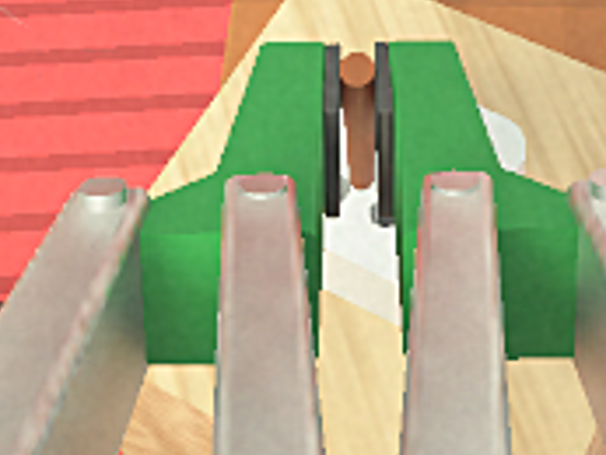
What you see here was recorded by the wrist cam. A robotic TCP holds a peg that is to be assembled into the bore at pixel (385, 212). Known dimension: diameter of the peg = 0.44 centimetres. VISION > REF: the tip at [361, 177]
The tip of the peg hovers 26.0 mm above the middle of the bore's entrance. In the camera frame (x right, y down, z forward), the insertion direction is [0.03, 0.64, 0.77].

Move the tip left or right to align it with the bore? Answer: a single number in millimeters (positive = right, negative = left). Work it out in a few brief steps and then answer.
Tip at [361, 177], bore at [385, 212]
Gap along the axis ≈ 26.0 mm
Pushed straight in, it lands at [368, 246]
Its miss has a component of 19.8 px left
Scale that way ≈ 5.44 px/mm
Offset = 19.8 / 5.44 = 3.6 mm
Final answer: 3.6

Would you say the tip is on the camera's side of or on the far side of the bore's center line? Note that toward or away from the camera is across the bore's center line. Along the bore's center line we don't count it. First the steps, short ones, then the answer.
Tip at [361, 177], bore at [385, 212]
Gap along the axis ≈ 26.0 mm
Pushed straight in, it lands at [368, 246]
Its miss has a component of 32.2 px towards the camera
Scale that way ≈ 5.01 px/mm
Offset = 32.2 / 5.01 = 6.4 mm
Final answer: Camera's side

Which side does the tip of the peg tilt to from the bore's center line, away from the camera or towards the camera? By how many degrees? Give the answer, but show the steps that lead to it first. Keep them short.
If it were straight, the peg would be seen about 29° from end-on
It's seen about 12° from end-on
Its tail end leans 29 - 12 = 17° towards the camera, so its tip points away from the camera
Final answer: 17° away
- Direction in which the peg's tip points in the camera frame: [-0.01, 0.39, 0.92]
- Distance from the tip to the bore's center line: 7.4 mm
